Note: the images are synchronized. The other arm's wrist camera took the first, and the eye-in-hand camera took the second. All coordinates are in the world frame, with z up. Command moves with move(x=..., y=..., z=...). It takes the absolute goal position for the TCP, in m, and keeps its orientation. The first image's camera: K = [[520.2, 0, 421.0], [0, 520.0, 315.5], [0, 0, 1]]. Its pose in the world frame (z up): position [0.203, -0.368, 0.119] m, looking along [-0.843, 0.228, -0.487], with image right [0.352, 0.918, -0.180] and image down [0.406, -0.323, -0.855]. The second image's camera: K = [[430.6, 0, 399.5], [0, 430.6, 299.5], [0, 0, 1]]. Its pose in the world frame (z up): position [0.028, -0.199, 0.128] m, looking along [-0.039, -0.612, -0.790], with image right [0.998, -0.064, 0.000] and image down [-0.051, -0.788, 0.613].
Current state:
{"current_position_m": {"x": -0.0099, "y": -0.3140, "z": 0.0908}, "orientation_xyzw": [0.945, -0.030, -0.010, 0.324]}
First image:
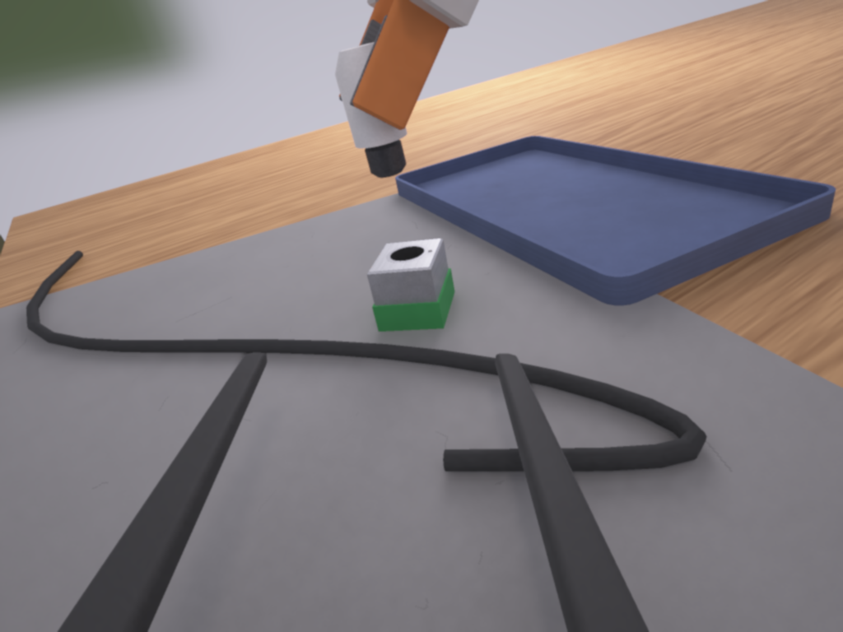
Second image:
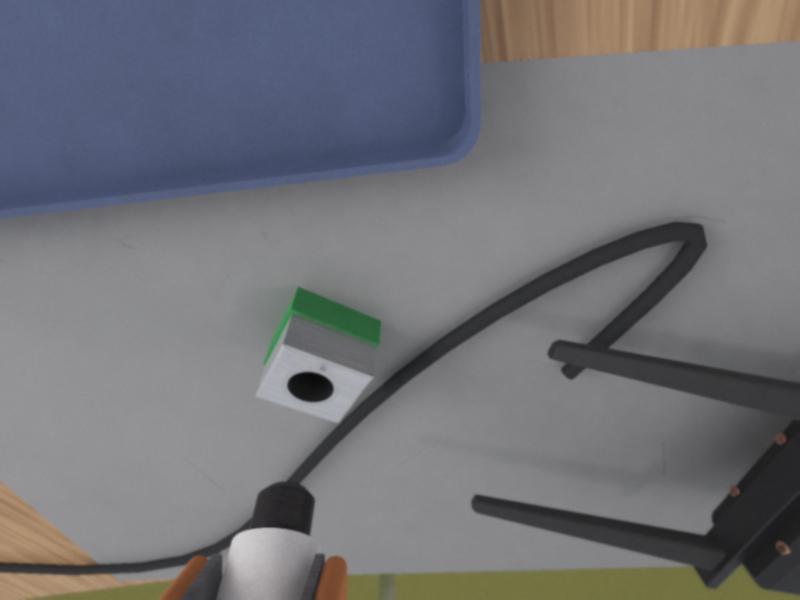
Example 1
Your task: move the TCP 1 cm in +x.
move(x=0.0001, y=-0.3140, z=0.0908)
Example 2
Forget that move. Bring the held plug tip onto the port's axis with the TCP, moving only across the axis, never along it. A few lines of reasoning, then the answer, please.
Now at {"x": -0.0099, "y": -0.3140, "z": 0.0908}
Move by {"x": 0.0002, "y": 0.0001, "z": 0.0000}
x: -0.0099 + 0.0002 = -0.0097
y: -0.3140 + 0.0001 = -0.3139
z: 0.0908 + 0.0000 = 0.0908
So: move(x=-0.0097, y=-0.3139, z=0.0908)
